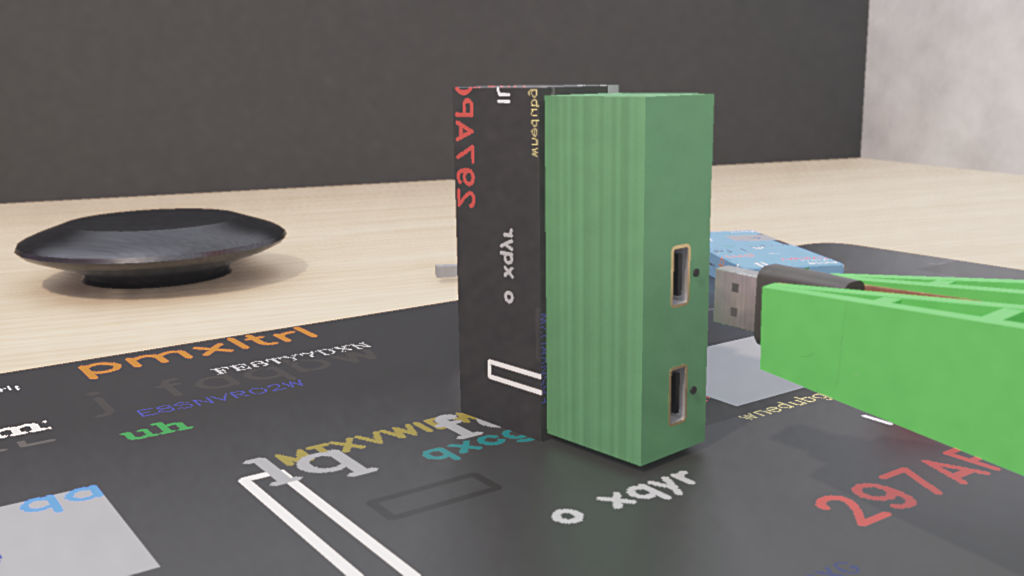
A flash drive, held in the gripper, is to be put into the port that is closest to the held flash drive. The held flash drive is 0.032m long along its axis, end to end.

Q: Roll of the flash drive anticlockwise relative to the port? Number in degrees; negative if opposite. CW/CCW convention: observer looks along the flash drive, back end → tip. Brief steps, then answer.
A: Across its tip, its midline runs from (719, 320) to (721, 266)
Matched to the port, that would run from (719, 320) to (721, 266)
So it's rolled about 0°
So: 0

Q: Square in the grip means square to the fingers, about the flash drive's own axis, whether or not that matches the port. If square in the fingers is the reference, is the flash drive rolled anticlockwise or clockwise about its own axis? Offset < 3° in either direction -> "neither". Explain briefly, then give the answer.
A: Across its tip, its midline runs from (719, 320) to (721, 266)
Square in the fingers, that would run from (719, 320) to (721, 266)
So it's rolled about 0°
So: neither

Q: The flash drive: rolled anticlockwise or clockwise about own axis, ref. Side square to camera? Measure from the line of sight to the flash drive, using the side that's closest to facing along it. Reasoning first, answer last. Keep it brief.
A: Across its tip, its midline runs from (719, 320) to (721, 266)
Square to the camera, that would run from (714, 320) to (726, 266)
So it's rolled about 17° anticlockwise
So: Anticlockwise

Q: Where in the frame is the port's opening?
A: (680, 275)

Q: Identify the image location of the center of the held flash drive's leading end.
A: (720, 293)

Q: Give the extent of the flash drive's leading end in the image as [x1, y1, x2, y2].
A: [712, 265, 728, 321]

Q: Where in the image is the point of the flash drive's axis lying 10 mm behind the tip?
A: (757, 302)

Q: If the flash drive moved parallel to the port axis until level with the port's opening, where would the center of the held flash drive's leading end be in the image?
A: (681, 286)

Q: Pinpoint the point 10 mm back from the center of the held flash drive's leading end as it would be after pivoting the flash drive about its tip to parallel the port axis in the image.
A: (759, 300)
